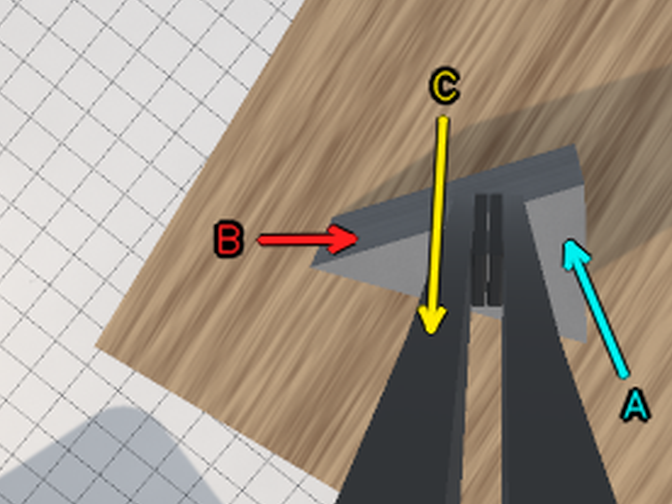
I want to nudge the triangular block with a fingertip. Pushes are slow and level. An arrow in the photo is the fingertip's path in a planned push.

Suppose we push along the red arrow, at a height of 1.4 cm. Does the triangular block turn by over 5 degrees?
No
